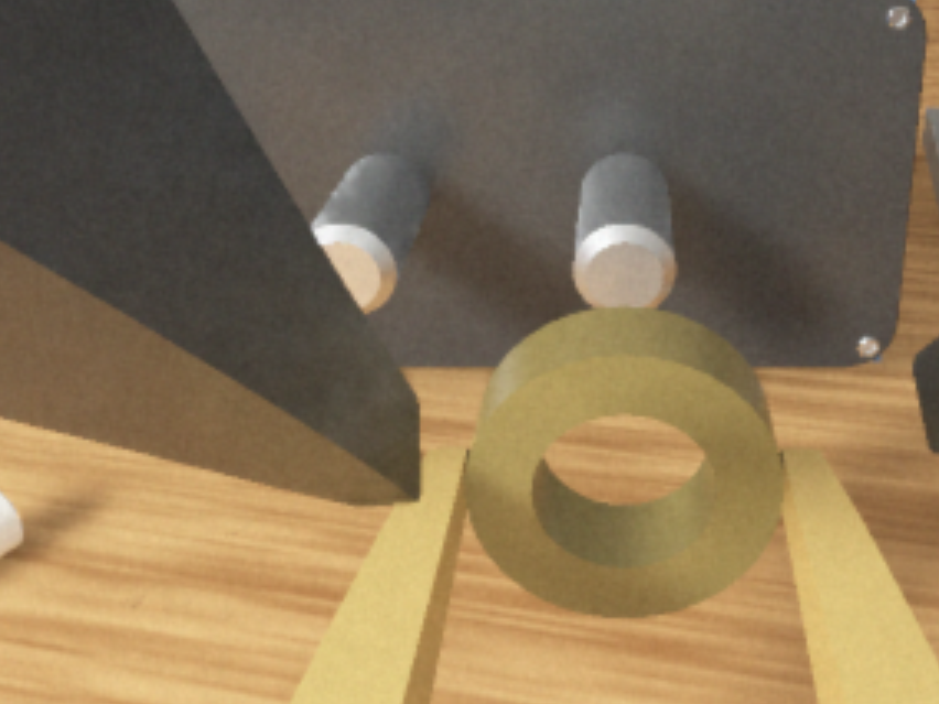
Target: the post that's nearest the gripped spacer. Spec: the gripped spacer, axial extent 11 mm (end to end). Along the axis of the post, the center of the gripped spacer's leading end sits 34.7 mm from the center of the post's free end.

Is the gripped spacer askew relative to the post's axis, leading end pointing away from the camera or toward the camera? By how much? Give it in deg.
0°

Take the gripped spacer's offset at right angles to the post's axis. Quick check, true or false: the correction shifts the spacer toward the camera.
True

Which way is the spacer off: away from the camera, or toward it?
away
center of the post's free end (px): (624, 276)
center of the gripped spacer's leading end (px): (624, 434)
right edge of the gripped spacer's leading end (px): (771, 434)
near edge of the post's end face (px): (624, 241)
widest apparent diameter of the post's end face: 77 px
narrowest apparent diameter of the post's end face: 69 px
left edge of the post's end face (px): (585, 276)
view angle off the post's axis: 28°
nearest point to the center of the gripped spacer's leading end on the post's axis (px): (624, 412)
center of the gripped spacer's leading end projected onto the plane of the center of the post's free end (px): (624, 295)
